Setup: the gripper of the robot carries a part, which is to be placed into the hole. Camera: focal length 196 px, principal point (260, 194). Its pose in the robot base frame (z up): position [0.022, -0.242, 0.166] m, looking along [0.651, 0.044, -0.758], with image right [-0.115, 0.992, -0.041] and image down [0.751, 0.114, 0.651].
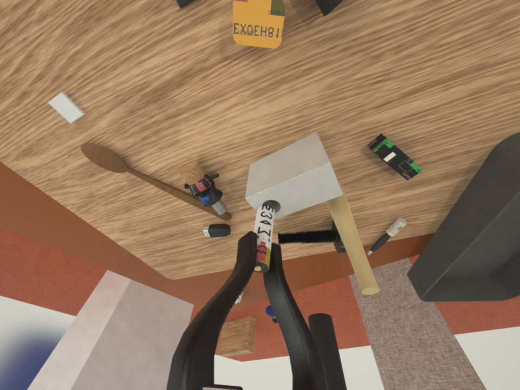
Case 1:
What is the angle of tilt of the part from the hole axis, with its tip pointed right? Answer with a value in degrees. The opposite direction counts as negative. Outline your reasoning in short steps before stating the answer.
Tip at (265, 211)
50 mm back along its center line: (257, 267)
If it were straight, that would be at (264, 268)
The difference has a component of 6.9 px left
At about 1.6 px/mm, that's 6.9 / 1.6 = 4.3 mm
Its rear end leans asin(4.3 / 50) = 5° that way, so its tip points right
=> 5
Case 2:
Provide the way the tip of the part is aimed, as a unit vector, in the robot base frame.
[0.00, 0.09, -1.00]
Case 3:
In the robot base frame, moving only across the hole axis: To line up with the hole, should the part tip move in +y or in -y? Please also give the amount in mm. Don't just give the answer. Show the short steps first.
Move right ≈ 4.3 mm, along [-0.14, 0.99, 0.00]
Move away from the camera ≈ -3.8 mm, along [0.99, 0.14, 0.00]
y: 4.3 × 0.99 + -3.8 × 0.14 = 3.7 mm
=> +y, 3.7 mm
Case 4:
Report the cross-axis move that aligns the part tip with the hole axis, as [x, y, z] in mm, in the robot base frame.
[-4.4, 3.7, 0.0]
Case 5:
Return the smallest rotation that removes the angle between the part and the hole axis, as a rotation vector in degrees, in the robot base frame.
[-5, 0, 0]
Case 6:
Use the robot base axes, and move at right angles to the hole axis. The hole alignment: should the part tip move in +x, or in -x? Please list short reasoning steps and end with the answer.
Move right ≈ 4.3 mm, along [-0.14, 0.99, 0.00]
Move away from the camera ≈ -3.8 mm, along [0.99, 0.14, 0.00]
x: 4.3 × -0.14 + -3.8 × 0.99 = -4.4 mm
=> -x
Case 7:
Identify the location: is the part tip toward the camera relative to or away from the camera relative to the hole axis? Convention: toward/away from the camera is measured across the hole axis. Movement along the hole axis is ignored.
away
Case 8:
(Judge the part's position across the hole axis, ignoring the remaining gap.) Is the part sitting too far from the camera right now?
Yes
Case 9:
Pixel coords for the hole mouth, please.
(271, 206)
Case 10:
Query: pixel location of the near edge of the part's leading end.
(265, 204)
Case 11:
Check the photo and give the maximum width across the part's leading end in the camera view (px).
17 px
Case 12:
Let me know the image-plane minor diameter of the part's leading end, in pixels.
12 px
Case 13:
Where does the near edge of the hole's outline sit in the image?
(271, 199)
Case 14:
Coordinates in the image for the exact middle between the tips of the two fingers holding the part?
(259, 241)
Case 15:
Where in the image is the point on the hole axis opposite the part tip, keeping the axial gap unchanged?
(271, 207)
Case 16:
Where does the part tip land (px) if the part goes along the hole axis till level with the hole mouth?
(266, 210)
